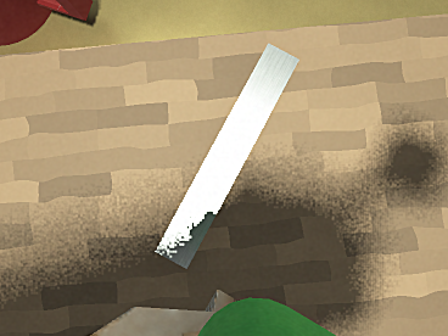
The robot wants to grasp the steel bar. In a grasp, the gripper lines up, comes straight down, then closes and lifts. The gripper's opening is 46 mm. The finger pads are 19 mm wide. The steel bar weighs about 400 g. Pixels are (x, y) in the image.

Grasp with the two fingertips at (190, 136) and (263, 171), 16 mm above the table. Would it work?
Yes.
